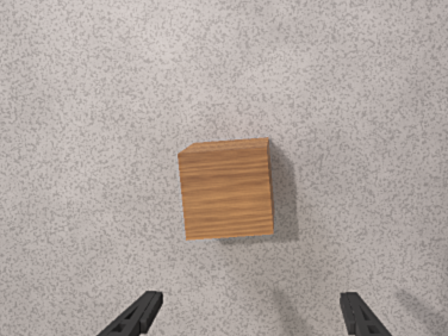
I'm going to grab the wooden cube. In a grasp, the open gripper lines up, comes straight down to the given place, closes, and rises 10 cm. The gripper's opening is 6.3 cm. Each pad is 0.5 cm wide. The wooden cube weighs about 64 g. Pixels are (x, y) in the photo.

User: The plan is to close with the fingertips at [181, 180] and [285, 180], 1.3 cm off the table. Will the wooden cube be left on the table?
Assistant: No
